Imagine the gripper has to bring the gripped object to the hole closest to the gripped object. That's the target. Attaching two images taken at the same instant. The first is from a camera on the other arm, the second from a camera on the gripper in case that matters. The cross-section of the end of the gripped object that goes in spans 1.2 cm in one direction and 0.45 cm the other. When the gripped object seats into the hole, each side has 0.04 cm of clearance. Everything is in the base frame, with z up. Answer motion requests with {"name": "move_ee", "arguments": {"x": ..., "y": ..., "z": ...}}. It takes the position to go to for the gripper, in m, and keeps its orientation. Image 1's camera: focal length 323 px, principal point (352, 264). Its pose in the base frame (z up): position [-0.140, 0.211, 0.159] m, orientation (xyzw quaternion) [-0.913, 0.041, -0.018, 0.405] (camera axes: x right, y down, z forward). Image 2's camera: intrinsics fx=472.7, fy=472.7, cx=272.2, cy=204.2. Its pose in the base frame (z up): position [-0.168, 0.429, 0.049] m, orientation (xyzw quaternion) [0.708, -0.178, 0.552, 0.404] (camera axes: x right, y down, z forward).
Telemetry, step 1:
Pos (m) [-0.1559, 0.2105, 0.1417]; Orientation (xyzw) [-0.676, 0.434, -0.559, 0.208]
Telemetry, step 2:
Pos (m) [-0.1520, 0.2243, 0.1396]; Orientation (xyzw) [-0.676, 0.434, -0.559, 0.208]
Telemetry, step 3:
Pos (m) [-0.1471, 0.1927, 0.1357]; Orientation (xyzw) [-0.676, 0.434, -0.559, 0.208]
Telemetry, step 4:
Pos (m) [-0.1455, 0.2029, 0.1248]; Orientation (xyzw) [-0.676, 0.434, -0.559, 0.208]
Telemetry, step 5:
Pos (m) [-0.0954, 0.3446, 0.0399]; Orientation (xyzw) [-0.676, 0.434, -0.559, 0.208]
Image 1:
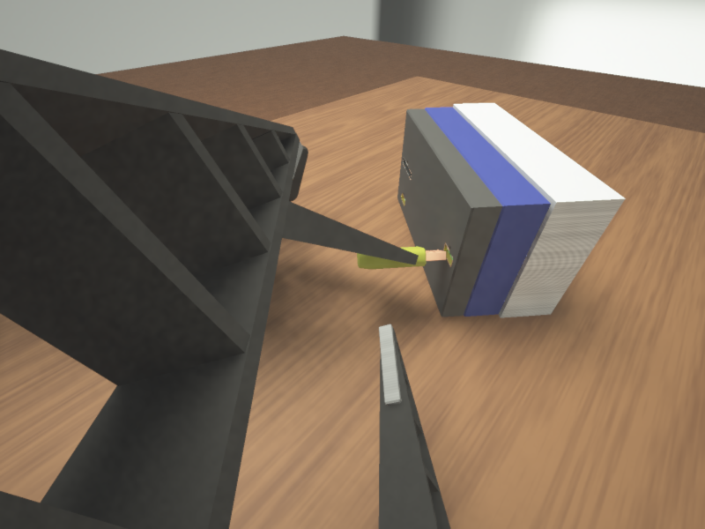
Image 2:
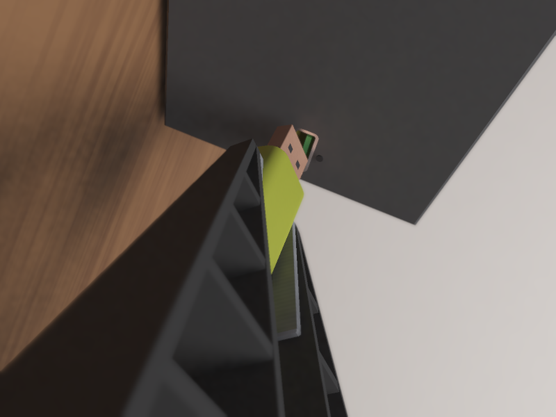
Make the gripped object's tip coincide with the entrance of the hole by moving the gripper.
{"name": "move_ee", "arguments": {"x": -0.0936, "y": 0.3417, "z": 0.0423}}
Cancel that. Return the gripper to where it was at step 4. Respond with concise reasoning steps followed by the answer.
Now at [-0.0954, 0.3446, 0.0399]
Move by [-0.0501, -0.1417, 0.0849]
x: -0.0954 - 0.0501 = -0.1455
y: 0.3446 - 0.1417 = 0.2029
z: 0.0399 + 0.0849 = 0.1248
Answer: {"name": "move_ee", "arguments": {"x": -0.1455, "y": 0.2029, "z": 0.1248}}
